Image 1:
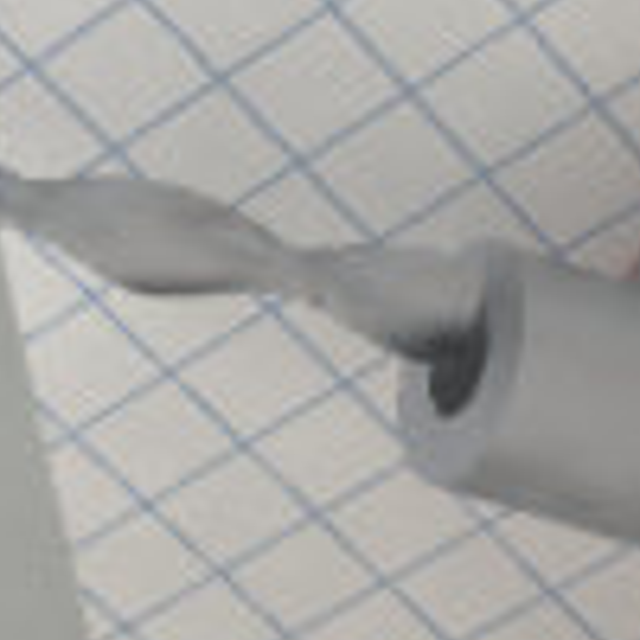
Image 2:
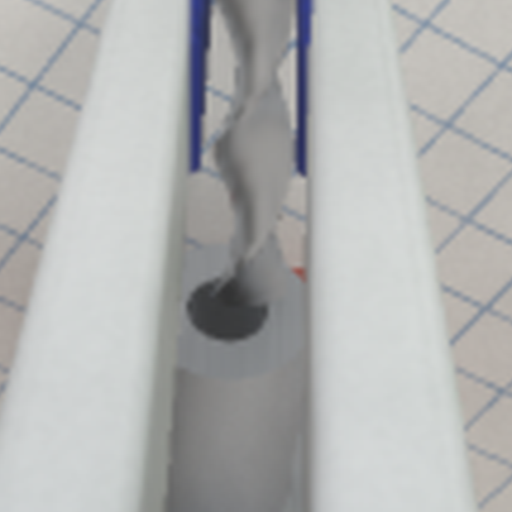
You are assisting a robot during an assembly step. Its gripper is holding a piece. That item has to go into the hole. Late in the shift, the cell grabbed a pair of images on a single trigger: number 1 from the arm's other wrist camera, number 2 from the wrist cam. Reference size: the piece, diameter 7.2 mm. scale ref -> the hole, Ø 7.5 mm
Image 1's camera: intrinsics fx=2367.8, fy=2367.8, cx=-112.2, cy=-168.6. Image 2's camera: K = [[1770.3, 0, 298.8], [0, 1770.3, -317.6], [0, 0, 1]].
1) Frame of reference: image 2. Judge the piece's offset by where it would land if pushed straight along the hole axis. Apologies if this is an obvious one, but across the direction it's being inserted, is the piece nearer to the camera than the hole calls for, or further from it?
further
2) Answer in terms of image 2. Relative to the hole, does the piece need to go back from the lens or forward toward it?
Forward toward the lens, 1.8 mm.
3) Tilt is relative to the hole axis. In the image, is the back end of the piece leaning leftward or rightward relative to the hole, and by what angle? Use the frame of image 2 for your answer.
Leftward, 4°
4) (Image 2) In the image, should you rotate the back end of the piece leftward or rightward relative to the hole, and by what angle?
Rightward, 4°
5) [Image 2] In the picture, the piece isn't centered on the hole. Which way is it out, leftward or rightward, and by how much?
Rightward, 2.0 mm
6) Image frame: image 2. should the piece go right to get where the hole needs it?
no
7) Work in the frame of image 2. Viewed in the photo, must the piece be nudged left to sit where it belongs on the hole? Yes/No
Yes
